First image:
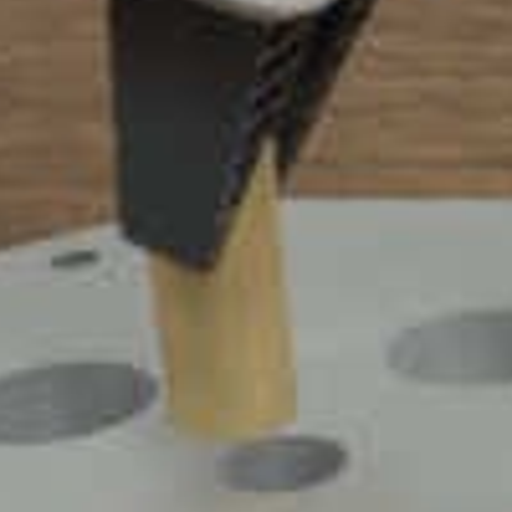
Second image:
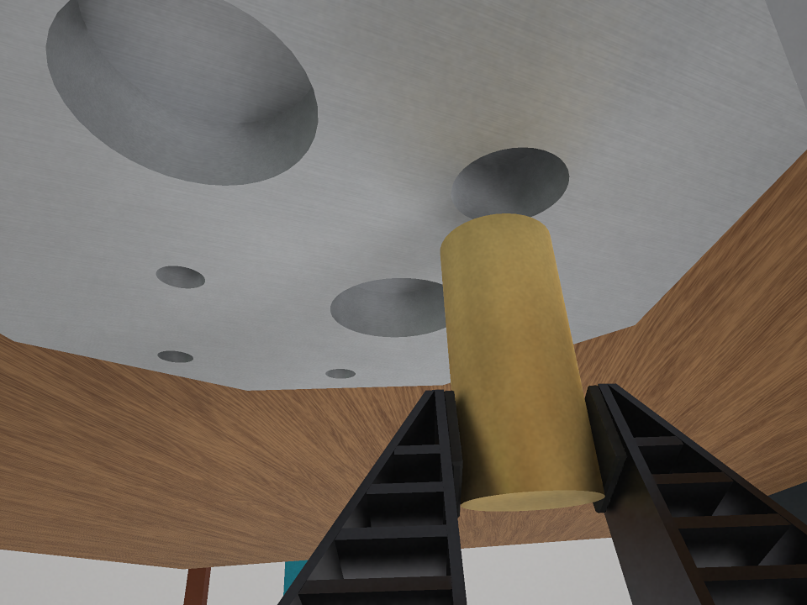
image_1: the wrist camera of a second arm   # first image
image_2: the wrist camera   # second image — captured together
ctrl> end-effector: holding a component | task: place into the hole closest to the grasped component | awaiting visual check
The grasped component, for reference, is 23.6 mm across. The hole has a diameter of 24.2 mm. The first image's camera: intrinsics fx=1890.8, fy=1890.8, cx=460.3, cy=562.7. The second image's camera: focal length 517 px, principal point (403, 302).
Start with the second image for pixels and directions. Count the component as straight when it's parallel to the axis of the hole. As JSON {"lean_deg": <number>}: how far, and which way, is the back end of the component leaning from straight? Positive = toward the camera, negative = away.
{"lean_deg": 2}
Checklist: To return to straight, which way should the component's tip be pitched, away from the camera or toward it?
The tip should be pitched 2° toward the camera.
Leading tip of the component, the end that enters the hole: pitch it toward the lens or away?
Toward the lens
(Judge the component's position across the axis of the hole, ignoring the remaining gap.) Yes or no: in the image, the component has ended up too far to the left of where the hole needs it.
Yes
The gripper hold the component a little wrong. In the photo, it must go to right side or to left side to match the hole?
Right side
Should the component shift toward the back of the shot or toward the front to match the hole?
Toward the front
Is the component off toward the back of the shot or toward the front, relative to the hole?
Toward the back
